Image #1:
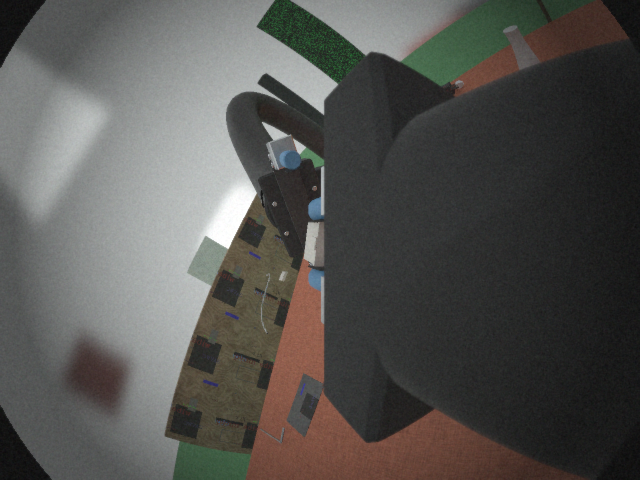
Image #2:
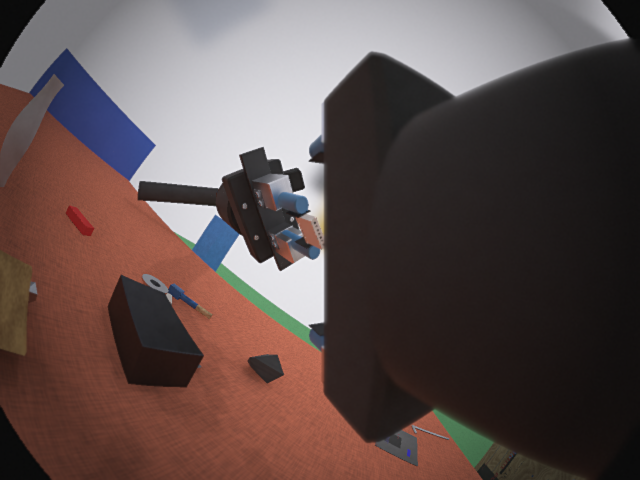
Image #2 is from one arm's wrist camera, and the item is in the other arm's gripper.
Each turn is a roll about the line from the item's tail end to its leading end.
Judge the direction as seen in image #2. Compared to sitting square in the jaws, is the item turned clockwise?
no
